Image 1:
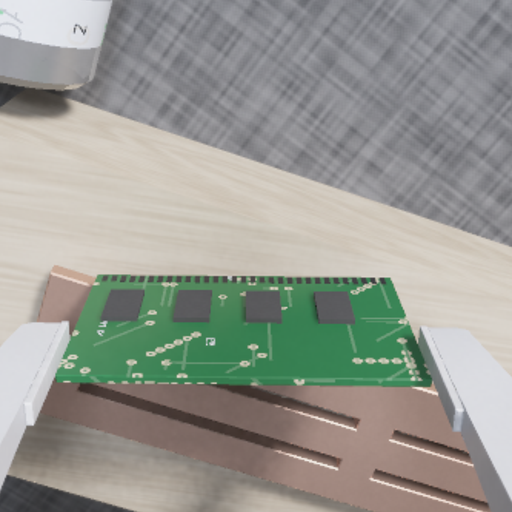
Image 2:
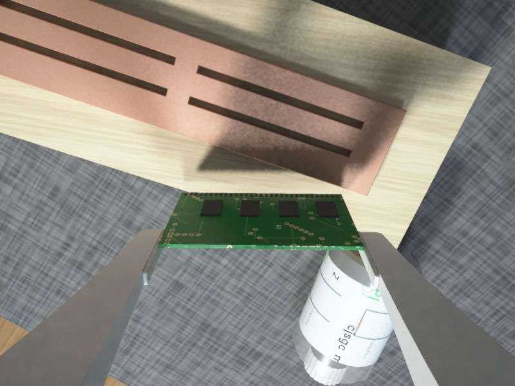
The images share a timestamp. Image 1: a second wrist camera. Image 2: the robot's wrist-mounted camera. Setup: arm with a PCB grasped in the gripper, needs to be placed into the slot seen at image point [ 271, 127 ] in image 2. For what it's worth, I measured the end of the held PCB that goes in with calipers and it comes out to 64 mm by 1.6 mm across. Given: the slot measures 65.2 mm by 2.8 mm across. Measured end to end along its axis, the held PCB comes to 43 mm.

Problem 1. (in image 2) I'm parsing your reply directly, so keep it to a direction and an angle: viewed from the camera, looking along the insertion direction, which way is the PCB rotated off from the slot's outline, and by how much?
counterclockwise 18°
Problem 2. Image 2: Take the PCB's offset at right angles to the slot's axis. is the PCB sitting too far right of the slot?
no
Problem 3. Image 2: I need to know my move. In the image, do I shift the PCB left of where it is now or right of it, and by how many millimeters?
Right of it, 4.4 mm
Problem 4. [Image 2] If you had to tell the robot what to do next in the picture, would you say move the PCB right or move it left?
I'd say move it right.
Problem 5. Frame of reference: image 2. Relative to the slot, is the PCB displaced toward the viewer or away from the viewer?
Away from the viewer
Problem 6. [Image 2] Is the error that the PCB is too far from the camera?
Yes
